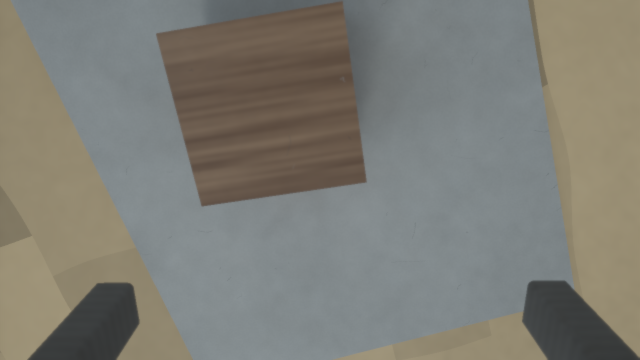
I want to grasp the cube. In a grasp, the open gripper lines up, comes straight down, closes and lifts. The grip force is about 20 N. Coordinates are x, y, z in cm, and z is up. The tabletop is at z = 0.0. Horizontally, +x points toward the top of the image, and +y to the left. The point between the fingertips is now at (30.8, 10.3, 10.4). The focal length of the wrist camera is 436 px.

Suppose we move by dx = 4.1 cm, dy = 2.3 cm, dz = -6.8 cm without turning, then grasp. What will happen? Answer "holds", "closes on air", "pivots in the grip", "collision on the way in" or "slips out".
holds

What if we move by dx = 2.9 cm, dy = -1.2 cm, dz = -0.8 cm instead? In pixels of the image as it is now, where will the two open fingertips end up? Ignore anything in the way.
(182, 182) and (578, 179)

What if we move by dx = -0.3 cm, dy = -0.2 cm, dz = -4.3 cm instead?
(195, 237) and (473, 235)

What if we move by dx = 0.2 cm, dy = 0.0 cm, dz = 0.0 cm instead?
(136, 295) and (525, 293)

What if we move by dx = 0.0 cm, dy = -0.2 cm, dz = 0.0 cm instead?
(143, 303) and (530, 302)
